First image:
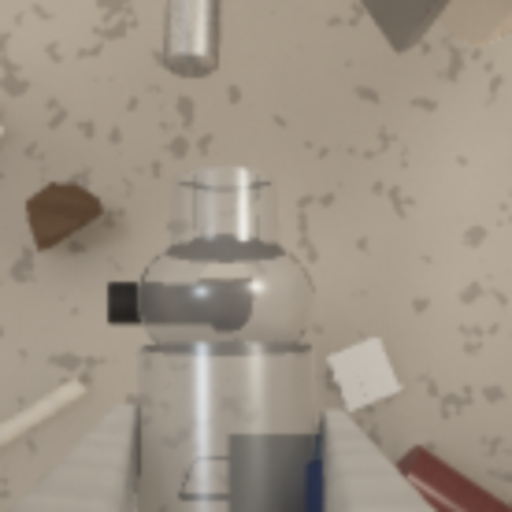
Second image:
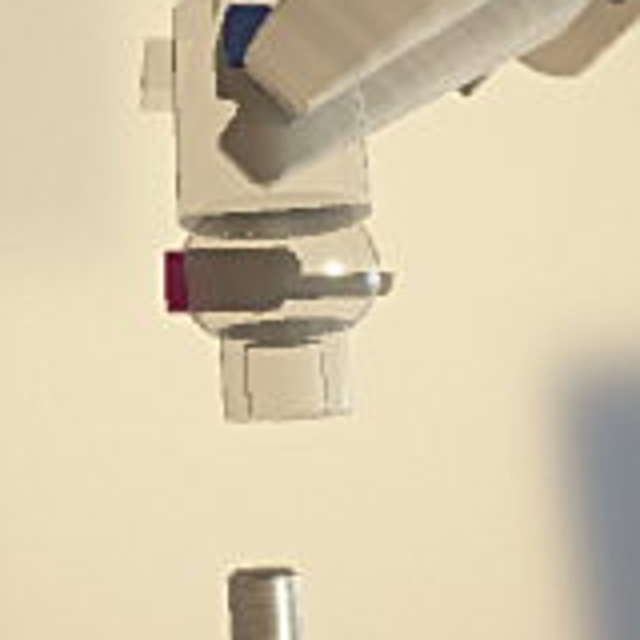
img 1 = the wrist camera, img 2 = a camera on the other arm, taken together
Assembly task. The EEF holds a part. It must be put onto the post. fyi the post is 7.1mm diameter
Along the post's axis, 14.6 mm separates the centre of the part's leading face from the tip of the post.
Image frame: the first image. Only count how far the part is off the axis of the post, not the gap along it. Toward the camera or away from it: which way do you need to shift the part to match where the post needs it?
Away
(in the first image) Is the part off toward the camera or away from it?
toward
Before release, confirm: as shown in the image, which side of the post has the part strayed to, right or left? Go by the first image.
Right
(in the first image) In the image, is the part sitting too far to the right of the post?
Yes
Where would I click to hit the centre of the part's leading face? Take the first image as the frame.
x=225, y=179
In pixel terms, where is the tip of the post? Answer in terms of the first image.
x=190, y=70
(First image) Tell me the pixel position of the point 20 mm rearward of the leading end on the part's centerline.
x=226, y=349
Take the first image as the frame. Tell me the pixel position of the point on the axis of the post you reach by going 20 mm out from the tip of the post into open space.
x=184, y=227
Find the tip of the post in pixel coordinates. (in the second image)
x=261, y=568
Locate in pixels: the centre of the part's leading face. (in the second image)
x=288, y=418
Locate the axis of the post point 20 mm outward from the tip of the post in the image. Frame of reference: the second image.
x=249, y=371
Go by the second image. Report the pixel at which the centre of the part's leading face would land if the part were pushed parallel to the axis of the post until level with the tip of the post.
x=298, y=568
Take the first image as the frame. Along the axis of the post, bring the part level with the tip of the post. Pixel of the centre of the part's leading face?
x=228, y=63
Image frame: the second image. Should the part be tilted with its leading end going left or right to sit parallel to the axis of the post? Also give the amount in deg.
0 degrees
